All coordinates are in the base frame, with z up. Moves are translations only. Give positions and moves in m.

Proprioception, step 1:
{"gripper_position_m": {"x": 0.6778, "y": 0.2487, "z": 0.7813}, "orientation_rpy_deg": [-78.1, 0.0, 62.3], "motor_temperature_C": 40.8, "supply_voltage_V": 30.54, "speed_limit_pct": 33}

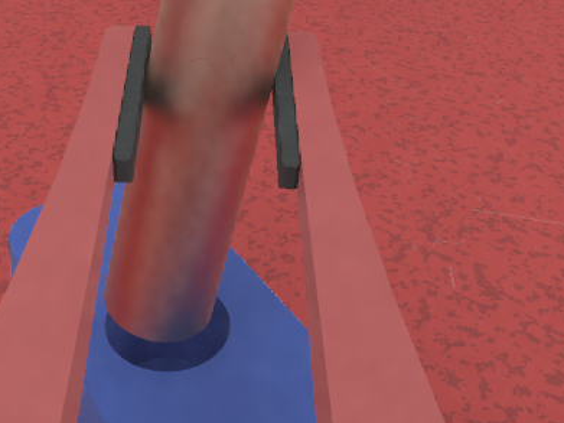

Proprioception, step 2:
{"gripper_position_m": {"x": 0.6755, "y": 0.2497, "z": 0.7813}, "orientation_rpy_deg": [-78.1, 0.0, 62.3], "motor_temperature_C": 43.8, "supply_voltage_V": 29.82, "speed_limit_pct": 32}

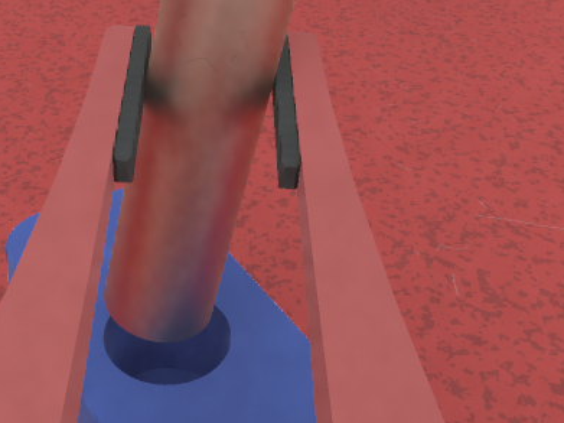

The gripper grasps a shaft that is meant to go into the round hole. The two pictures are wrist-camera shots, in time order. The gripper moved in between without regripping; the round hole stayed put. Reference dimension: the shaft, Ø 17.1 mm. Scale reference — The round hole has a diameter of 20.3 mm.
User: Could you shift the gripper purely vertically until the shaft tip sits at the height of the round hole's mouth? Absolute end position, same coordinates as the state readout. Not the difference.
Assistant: {"x": 0.6755, "y": 0.2497, "z": 0.7768}
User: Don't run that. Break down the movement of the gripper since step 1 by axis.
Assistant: {"x": -0.0023, "y": 0.0010, "z": 0.0000}
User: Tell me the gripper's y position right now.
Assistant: 0.2497 m
